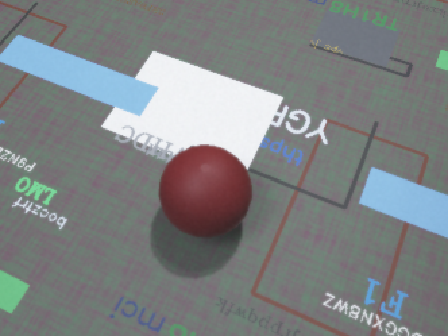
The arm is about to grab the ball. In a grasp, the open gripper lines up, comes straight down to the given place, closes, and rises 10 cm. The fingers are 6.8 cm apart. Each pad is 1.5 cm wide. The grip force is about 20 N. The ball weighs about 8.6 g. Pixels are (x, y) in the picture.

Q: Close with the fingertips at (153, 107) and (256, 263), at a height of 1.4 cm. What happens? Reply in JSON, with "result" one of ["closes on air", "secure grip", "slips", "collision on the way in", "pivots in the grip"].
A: {"result": "secure grip"}
